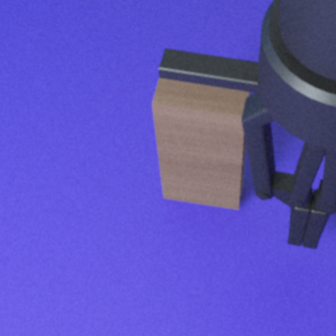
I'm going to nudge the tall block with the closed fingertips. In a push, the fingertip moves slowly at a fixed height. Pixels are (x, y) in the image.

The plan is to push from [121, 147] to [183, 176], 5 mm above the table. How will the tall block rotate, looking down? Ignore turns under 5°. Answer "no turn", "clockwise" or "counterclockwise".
no turn
